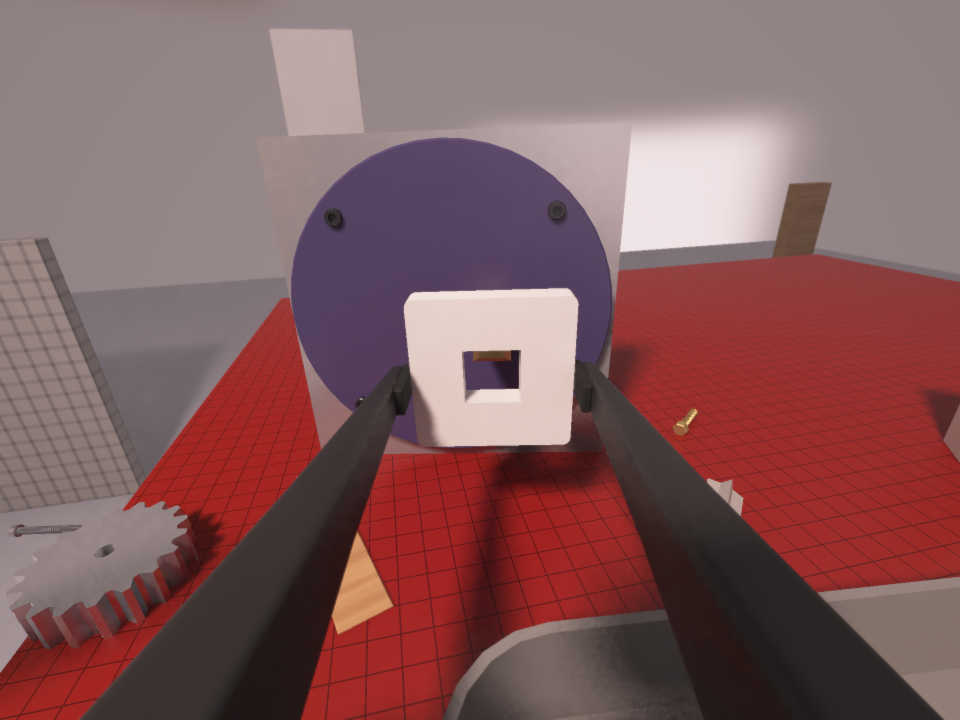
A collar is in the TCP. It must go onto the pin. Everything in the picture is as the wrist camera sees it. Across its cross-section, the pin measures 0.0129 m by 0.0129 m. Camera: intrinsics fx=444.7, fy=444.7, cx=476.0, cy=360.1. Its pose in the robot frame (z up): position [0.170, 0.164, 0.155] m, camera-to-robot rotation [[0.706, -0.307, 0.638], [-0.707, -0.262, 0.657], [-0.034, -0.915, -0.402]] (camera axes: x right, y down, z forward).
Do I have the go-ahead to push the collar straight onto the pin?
Yes. It's lined up and straight, so slide it straight on.

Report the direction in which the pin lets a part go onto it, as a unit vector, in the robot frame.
[0.73, 0.69, 0.00]

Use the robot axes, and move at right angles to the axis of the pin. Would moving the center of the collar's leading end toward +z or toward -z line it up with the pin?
-z

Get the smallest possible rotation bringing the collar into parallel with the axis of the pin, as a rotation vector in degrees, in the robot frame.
[0, 0, 0]

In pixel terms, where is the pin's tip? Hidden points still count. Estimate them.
[491, 345]

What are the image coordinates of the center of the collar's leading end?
[491, 365]

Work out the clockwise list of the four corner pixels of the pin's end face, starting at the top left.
[477, 333], [504, 332], [505, 357], [478, 358]

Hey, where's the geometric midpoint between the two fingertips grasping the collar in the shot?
[491, 373]

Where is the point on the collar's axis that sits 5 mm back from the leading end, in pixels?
[491, 372]

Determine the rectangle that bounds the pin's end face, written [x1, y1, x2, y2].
[477, 332, 505, 358]

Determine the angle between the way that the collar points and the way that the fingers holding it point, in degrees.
0 degrees

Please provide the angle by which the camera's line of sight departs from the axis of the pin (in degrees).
22 degrees

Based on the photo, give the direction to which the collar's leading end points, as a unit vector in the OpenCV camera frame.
[0.02, -0.40, 0.91]

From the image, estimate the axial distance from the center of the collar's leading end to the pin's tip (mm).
18.0 mm

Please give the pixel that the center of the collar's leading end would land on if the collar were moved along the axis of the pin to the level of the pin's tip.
[491, 342]

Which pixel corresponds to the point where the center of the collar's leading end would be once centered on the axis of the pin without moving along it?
[491, 368]
